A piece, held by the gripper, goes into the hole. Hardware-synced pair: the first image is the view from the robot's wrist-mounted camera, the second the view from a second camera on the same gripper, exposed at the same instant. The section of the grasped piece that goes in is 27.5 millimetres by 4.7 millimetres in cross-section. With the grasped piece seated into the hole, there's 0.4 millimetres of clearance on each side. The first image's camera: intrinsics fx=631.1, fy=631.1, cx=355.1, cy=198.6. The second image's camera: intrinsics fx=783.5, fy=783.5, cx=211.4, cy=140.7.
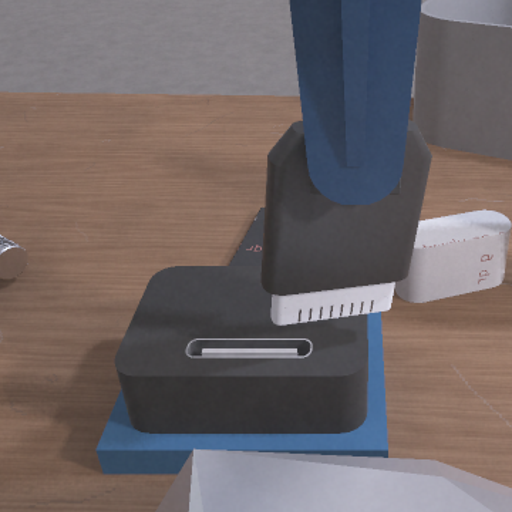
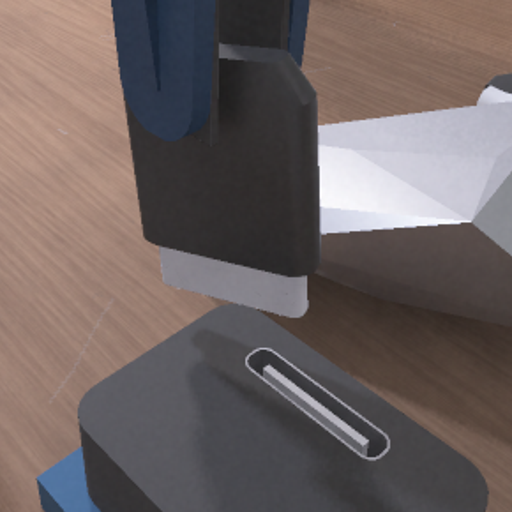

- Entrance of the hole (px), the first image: [249, 348]
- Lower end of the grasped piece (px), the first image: [332, 311]
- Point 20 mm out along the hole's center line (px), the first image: [241, 279]
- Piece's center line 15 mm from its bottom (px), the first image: [339, 257]
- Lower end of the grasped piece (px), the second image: [232, 293]
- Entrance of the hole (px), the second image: [313, 399]
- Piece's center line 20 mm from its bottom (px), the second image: [224, 194]
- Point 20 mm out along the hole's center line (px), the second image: [322, 309]
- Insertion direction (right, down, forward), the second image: [0.00, 0.86, 0.51]
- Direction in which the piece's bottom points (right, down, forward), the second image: [0.08, 0.90, 0.43]
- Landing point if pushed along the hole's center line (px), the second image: [232, 338]
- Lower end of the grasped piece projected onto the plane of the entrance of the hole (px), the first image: [333, 347]
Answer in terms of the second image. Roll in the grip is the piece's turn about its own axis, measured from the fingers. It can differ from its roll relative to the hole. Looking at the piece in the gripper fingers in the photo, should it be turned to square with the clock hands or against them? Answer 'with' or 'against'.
with
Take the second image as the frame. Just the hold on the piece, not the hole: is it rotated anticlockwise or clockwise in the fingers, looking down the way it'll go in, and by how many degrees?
Anticlockwise, 19°
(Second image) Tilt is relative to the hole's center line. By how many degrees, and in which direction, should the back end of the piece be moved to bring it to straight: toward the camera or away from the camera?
4°, toward the camera
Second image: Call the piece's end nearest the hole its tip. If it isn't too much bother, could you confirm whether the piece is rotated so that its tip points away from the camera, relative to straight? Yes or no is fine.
No
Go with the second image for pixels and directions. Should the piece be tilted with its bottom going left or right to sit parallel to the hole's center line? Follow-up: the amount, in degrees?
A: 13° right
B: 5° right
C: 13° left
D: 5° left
D
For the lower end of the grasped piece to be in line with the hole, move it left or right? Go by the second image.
Right
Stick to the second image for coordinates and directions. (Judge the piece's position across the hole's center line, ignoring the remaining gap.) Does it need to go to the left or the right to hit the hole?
right
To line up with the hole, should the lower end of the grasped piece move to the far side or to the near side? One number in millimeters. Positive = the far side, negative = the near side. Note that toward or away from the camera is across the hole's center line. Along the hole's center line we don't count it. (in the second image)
-12.5
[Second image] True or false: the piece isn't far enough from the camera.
False
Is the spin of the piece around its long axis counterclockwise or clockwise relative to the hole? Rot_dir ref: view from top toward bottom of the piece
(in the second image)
Counterclockwise
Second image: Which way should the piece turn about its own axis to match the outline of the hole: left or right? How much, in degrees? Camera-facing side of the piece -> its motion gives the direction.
19° left
